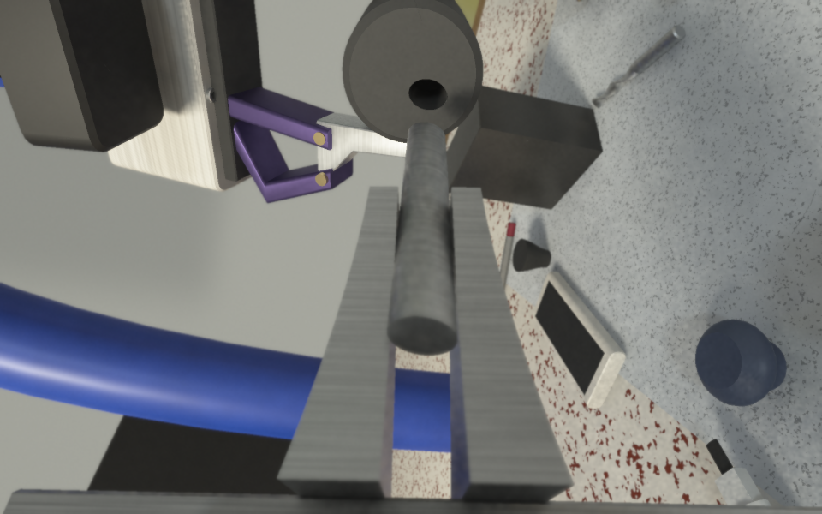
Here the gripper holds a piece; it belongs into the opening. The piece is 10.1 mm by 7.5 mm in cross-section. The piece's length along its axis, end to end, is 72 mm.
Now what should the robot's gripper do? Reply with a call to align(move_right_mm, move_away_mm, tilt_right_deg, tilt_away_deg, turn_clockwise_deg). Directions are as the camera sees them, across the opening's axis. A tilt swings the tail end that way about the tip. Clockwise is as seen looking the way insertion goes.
align(1.0, -4.6, 2, -1, -3)
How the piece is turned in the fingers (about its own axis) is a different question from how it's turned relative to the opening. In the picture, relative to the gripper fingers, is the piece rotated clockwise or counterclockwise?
It's rotated clockwise.
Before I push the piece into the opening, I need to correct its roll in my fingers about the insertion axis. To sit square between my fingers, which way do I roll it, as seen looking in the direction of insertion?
Counterclockwise
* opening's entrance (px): (428, 94)
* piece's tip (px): (426, 136)
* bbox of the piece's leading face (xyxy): [407, 121, 445, 150]
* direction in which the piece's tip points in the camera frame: [0.04, -0.59, 0.80]
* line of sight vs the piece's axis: 22 degrees
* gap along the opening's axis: 0.0207 m
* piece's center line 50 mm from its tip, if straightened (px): (431, 240)
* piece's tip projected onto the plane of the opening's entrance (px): (425, 110)
